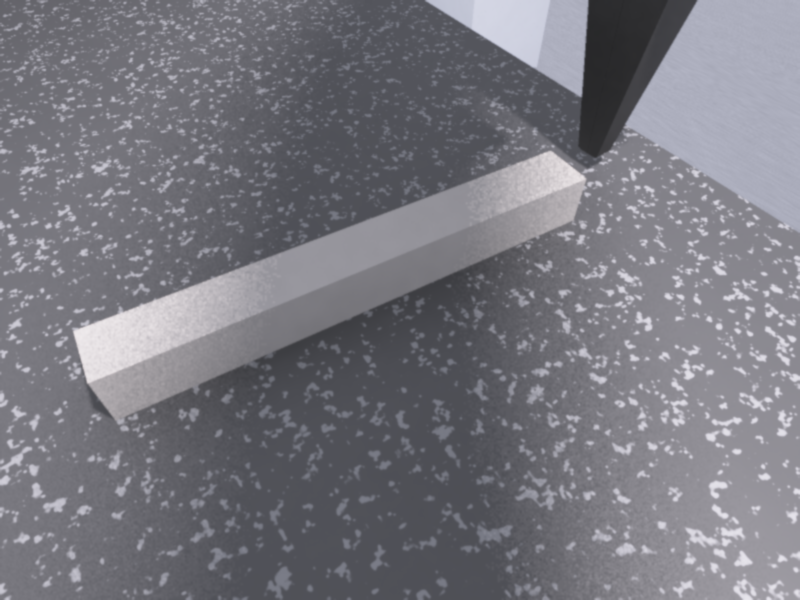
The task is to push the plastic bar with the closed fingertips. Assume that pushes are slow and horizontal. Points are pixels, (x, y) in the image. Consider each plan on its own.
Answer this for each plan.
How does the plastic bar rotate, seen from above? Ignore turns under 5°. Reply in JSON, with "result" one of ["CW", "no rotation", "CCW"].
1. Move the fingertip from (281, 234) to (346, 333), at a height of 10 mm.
{"result": "CCW"}
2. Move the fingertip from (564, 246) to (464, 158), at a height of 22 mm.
{"result": "CCW"}
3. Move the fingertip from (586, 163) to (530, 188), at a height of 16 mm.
{"result": "no rotation"}
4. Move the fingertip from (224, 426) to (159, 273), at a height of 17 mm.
{"result": "CW"}
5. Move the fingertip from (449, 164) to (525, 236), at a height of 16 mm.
{"result": "CW"}
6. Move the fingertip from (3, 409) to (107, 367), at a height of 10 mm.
{"result": "no rotation"}
